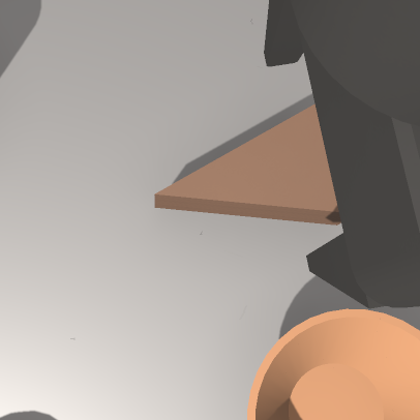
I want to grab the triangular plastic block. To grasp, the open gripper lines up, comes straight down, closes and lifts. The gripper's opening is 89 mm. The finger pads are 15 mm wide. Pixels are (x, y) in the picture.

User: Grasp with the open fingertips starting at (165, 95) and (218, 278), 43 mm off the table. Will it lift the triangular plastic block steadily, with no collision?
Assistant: No
